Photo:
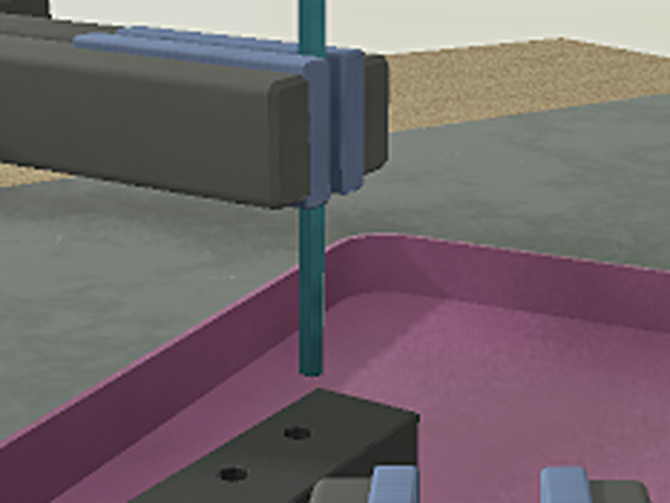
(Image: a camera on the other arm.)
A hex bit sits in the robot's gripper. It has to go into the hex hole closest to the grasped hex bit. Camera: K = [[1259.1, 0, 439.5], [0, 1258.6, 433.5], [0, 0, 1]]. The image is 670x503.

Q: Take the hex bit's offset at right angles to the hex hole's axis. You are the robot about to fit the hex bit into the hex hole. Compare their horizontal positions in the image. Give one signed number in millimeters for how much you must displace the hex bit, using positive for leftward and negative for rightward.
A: +2 mm
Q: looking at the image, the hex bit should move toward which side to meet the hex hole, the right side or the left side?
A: the left side
